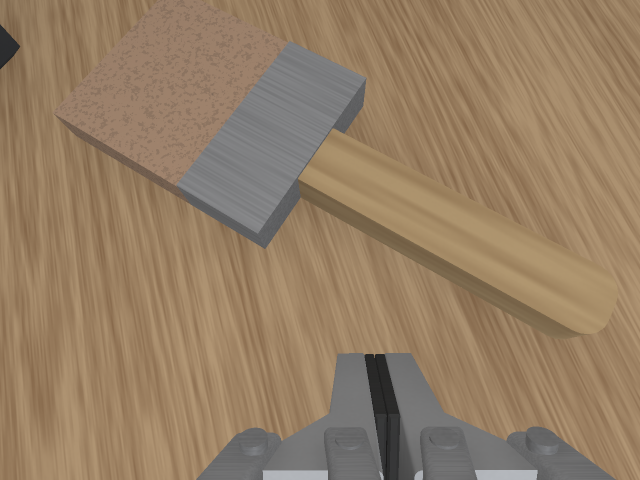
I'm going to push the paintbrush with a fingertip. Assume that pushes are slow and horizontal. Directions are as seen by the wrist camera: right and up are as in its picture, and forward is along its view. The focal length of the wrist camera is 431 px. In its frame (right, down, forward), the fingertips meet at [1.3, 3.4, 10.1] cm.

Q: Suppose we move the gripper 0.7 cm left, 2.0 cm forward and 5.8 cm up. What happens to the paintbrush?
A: It slides, and turns counterclockwise by about 20° (seen from above).

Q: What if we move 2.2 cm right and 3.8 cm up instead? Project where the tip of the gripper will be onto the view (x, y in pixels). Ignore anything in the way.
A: [468, 223]

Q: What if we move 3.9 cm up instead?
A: [374, 217]

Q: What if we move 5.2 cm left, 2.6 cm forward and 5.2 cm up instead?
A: [185, 179]
